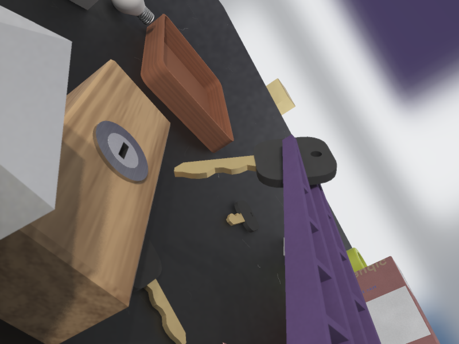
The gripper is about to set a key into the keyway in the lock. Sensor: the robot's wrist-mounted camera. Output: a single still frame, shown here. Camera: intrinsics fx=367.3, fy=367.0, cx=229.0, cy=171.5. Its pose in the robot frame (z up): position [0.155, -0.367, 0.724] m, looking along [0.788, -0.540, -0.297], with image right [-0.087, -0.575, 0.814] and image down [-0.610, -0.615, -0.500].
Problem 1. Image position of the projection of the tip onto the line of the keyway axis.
(144, 135)
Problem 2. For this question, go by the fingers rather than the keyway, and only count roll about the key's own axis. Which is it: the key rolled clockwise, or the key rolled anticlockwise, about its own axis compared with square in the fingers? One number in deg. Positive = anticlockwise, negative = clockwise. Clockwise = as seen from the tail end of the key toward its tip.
-6
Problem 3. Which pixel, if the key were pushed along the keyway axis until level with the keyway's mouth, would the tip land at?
(154, 185)
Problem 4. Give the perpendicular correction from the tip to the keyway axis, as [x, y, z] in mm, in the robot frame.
[4.4, 16.1, 0.0]
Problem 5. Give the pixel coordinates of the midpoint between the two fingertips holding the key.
(296, 148)
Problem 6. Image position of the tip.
(174, 172)
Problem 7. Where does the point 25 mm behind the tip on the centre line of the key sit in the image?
(244, 165)
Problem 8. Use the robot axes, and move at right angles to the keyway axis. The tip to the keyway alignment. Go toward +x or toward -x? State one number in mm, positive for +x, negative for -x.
4
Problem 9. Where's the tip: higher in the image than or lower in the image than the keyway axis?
Lower
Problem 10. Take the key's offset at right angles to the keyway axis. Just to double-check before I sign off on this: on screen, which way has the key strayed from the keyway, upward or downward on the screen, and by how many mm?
Downward, 16 mm
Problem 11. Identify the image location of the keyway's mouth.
(123, 150)
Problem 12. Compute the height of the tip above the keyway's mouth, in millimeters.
10
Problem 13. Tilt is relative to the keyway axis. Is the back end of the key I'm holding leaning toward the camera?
No.
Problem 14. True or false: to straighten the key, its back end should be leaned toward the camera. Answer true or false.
true
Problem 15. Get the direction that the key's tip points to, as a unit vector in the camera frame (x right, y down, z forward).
[-0.99, 0.10, 0.01]
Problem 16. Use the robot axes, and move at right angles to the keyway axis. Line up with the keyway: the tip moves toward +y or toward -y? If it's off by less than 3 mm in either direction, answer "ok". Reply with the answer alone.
+y
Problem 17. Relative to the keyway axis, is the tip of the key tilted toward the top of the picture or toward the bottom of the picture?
Up
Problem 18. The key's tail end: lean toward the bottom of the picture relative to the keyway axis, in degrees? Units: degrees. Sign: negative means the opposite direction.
28
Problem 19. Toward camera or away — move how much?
3 mm toward the camera.
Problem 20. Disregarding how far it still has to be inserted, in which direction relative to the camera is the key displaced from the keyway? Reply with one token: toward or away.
away
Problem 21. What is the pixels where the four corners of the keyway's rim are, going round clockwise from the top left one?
(123, 141), (128, 147), (123, 159), (118, 154)
